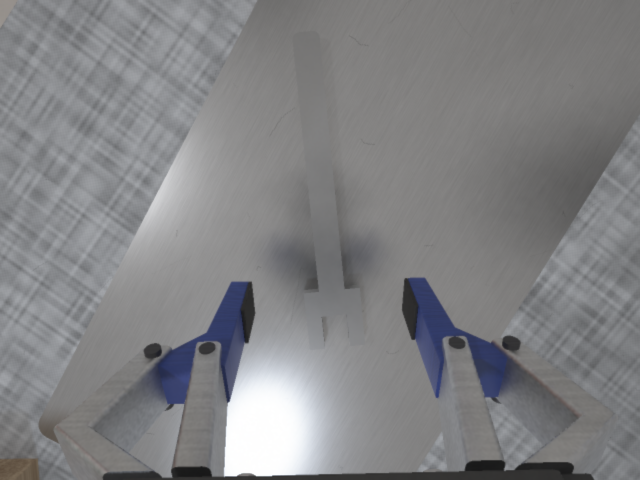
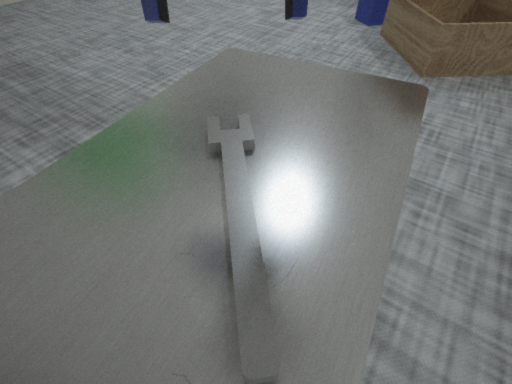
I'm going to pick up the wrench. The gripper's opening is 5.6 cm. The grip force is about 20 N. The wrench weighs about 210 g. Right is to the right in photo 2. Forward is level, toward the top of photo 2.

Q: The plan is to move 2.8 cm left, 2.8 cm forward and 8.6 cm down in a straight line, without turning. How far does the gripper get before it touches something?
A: About 8.7 cm
